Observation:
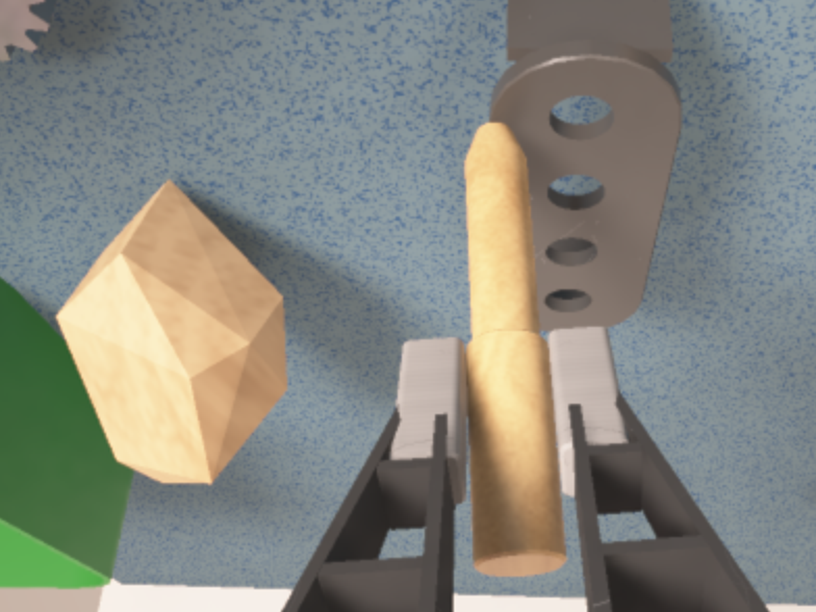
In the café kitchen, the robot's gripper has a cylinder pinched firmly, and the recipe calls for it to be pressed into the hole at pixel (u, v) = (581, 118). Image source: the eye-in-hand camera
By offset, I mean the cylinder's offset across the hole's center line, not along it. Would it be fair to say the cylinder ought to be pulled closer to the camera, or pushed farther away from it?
pulled
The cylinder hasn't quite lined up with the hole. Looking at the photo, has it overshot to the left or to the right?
It has overshot to the left.
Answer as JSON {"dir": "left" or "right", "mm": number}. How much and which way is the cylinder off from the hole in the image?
{"dir": "left", "mm": 16}
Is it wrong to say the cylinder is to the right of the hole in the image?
Yes
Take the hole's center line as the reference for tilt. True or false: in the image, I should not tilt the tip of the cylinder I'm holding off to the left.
True
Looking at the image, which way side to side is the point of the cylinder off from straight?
Left
